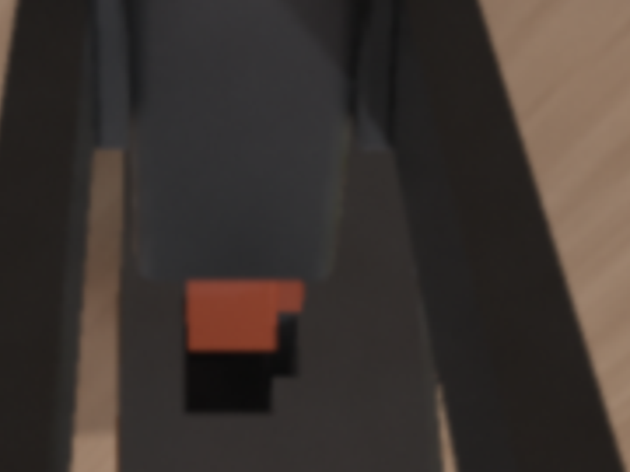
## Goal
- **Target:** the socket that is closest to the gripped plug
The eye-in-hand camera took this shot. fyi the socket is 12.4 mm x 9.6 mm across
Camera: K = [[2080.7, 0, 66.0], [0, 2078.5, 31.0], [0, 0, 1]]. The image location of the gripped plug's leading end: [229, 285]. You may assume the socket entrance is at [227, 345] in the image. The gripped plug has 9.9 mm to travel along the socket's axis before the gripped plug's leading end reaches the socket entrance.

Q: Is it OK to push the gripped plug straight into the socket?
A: Yes. It's lined up and straight, so guide it straight in.
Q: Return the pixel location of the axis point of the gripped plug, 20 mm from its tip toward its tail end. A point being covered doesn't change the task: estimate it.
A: [234, 149]
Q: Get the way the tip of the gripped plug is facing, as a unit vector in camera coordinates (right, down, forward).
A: [0.05, 0.59, 0.81]
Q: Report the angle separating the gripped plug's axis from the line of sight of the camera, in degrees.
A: 29°
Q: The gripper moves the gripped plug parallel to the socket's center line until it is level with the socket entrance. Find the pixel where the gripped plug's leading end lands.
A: [227, 342]
